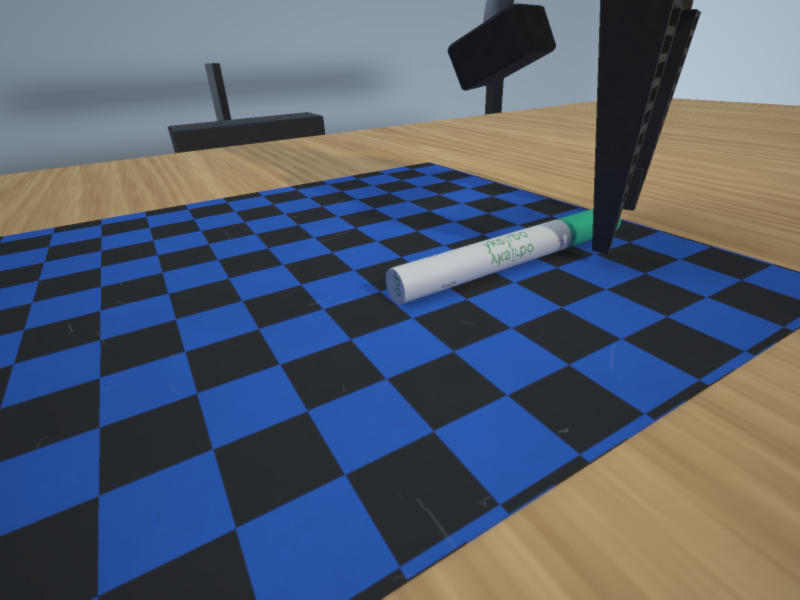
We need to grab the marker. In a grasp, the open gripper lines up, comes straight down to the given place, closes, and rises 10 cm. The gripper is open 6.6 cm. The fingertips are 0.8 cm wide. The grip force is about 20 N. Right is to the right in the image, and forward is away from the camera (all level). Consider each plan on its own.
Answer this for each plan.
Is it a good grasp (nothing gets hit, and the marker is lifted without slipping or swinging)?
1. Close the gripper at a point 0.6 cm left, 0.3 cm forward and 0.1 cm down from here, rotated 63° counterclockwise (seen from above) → Yes.
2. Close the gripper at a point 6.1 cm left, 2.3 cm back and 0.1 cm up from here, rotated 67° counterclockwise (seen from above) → Yes.
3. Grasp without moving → No.
